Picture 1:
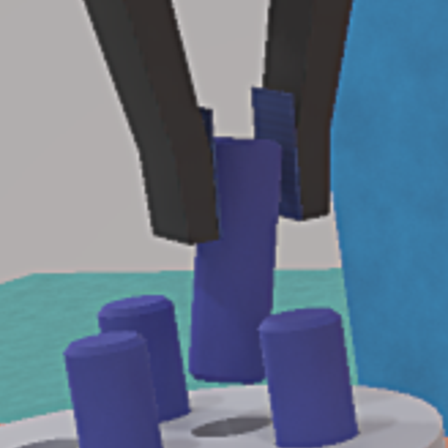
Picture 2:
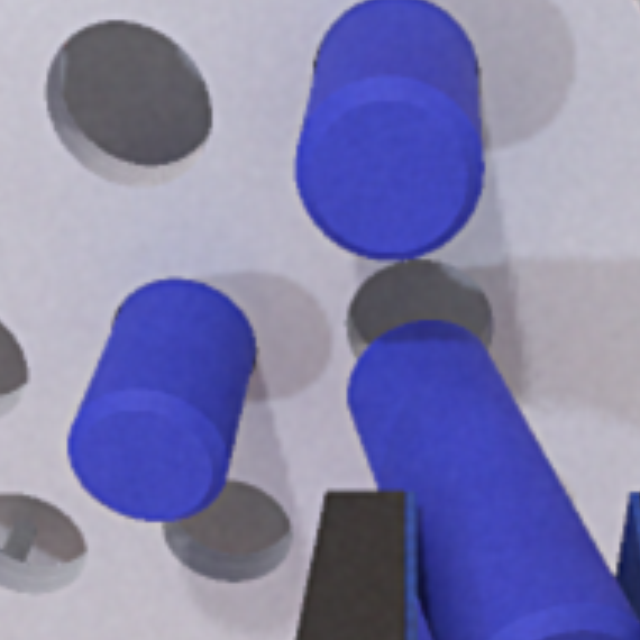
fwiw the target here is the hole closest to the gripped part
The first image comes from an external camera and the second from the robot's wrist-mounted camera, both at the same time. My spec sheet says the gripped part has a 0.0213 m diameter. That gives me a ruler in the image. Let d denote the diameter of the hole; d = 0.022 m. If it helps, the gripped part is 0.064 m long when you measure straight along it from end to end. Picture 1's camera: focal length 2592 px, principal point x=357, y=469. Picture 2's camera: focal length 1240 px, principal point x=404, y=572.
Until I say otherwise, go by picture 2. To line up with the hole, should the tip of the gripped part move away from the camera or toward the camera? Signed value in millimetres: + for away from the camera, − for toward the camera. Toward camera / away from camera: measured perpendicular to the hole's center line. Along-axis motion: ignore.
-1.6
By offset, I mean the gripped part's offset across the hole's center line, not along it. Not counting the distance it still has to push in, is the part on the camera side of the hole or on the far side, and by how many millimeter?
On the far side, 1.6 mm.
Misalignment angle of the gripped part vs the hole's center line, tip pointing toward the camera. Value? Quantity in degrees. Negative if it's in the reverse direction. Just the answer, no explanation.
0
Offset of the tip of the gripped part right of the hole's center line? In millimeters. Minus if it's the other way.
-0.1
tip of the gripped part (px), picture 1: x=227, y=381
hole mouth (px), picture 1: x=231, y=426
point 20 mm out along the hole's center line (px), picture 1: x=220, y=353
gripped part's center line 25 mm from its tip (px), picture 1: x=233, y=286
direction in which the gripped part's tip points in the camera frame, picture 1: [-0.07, 0.99, 0.11]
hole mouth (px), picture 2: x=419, y=327
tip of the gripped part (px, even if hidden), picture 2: x=417, y=380
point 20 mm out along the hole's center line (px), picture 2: x=418, y=398
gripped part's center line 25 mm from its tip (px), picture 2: x=463, y=480
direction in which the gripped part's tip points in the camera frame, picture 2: [-0.22, -0.62, 0.75]
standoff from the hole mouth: 12.6 mm
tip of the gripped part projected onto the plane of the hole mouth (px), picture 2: x=418, y=337
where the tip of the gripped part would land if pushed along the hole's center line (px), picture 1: x=234, y=427
